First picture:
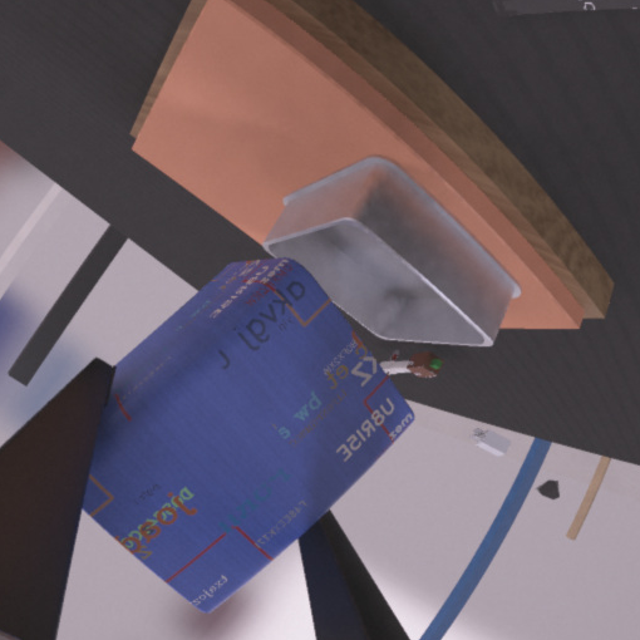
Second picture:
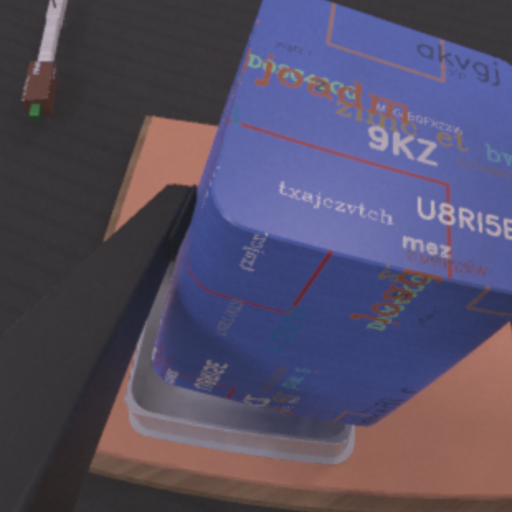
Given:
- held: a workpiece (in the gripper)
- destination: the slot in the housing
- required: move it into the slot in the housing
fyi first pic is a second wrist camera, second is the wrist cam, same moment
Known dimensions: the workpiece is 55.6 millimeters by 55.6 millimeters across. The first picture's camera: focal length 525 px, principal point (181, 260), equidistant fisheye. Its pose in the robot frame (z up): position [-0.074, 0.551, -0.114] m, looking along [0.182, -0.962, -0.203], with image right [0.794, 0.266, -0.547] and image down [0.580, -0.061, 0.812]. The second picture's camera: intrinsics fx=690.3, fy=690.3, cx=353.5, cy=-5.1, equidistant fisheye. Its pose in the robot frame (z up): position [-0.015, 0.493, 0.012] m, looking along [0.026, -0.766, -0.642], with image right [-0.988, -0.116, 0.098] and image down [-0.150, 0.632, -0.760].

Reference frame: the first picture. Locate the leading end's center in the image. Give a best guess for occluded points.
(315, 335)

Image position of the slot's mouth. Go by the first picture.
(370, 292)

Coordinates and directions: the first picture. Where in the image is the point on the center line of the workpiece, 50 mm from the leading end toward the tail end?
(182, 459)

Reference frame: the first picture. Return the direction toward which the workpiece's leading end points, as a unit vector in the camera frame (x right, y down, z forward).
[0.74, -0.65, 0.17]

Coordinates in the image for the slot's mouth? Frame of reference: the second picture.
(250, 330)

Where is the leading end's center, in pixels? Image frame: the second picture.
(283, 305)

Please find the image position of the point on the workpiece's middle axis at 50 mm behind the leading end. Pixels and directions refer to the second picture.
(355, 195)

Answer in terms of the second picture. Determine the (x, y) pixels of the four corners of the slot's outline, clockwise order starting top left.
(171, 227), (362, 254), (347, 441), (126, 406)

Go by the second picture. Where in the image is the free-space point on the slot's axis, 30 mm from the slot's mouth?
(247, 283)

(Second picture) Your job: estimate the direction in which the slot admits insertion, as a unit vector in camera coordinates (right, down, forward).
[-0.10, 0.76, 0.64]

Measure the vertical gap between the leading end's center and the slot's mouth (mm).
20 mm

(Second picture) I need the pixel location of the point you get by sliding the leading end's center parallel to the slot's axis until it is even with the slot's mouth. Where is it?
(282, 334)

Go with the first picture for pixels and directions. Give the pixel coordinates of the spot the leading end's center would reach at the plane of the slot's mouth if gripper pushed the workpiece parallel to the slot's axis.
(349, 275)

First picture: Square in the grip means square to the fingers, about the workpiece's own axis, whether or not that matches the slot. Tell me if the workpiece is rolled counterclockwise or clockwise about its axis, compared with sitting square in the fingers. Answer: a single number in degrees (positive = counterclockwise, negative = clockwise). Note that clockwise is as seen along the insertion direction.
0

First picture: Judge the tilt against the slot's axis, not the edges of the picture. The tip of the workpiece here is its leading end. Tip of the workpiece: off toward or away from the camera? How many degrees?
Away, 3°

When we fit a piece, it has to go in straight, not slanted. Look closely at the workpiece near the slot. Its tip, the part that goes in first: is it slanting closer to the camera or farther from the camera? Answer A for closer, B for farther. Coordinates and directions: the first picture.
B

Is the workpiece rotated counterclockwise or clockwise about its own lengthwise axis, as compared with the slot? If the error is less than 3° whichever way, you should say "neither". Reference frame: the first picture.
neither

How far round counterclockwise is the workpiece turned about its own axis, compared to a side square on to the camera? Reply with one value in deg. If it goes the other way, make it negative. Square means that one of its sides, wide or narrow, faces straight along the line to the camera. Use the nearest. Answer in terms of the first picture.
-22

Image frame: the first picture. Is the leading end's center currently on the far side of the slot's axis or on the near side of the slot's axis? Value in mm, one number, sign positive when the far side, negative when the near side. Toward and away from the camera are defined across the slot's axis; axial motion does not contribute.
-4

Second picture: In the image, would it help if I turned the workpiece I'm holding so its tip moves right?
Yes

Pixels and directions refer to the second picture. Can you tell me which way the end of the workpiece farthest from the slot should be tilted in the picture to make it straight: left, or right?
Left

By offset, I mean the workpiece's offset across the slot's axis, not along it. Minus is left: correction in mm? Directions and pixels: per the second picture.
-9 mm
